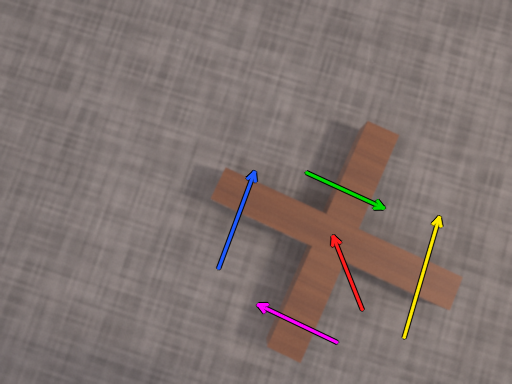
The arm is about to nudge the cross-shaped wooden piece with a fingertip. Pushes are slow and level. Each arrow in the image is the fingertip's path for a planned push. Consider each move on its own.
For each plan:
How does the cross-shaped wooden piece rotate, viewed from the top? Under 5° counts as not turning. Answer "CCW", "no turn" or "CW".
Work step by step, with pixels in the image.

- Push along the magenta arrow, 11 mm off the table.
Center of mass: [332, 237]
Path: [336, 342] to [258, 304]
Looking along the push, its line passes 58 mm left of the center of mass.
Pushing on the left turns it clockwise.
Answer: CW

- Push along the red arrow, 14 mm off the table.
Center of mass: [332, 237]
Path: [362, 309] to [333, 236]
The line of the push goes through the center of mass.
That leaves almost no lever to turn it.
Answer: no turn
